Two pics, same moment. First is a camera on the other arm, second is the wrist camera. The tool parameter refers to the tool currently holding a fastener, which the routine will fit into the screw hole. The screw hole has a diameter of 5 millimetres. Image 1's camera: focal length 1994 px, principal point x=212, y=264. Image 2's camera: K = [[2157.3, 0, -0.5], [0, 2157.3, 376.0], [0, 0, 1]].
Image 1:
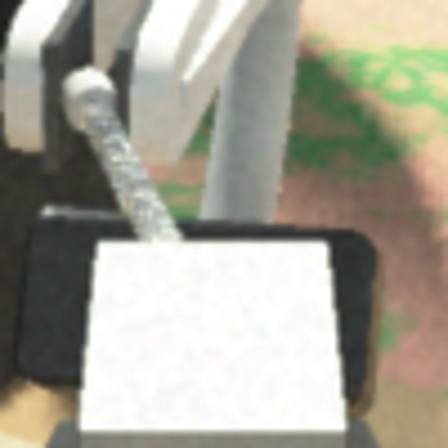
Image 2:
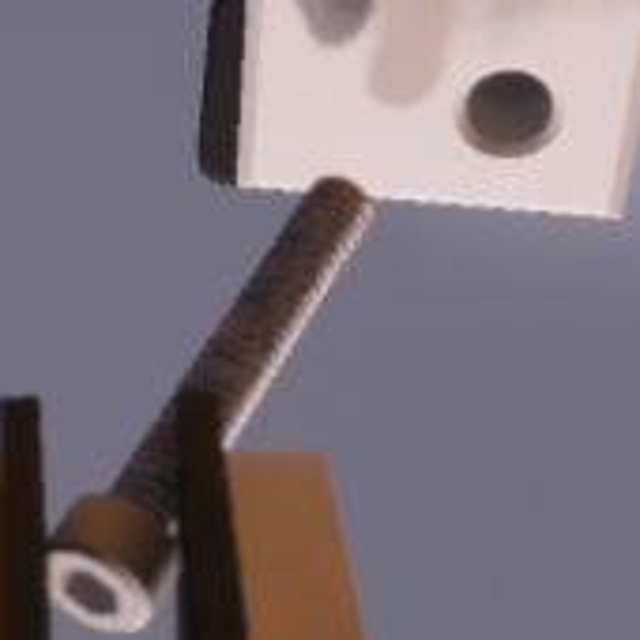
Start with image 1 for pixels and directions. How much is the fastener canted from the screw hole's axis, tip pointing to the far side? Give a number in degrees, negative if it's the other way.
10
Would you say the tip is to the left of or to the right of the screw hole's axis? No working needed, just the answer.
left
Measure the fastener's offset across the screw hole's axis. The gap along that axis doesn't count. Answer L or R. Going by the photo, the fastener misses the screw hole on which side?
L
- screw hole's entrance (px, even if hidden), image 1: x=251, y=300
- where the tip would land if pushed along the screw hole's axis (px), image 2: x=349, y=137
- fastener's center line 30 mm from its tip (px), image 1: x=85, y=93
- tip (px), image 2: x=342, y=200
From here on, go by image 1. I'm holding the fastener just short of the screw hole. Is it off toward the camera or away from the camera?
It's off toward the camera.
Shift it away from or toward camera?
Away
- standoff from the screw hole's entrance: 6.7 mm
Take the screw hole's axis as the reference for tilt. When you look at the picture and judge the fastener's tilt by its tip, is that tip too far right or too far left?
The tip is too far right.
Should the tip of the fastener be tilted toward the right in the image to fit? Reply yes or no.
no
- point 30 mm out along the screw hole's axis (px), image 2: x=508, y=445
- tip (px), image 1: x=165, y=247
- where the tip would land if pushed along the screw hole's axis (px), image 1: x=164, y=279
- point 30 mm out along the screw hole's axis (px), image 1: x=246, y=169
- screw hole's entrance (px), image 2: x=509, y=112
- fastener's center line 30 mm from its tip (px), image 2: x=94, y=584
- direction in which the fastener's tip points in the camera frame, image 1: [0.33, 0.60, -0.73]
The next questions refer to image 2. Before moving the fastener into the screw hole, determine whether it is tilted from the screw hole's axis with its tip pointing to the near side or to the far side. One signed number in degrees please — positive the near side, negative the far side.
9
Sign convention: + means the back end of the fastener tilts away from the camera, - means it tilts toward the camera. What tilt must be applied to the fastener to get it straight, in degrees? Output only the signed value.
-9
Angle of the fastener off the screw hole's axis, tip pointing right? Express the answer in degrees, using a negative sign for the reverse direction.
20
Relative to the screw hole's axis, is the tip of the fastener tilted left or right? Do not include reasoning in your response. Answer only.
right
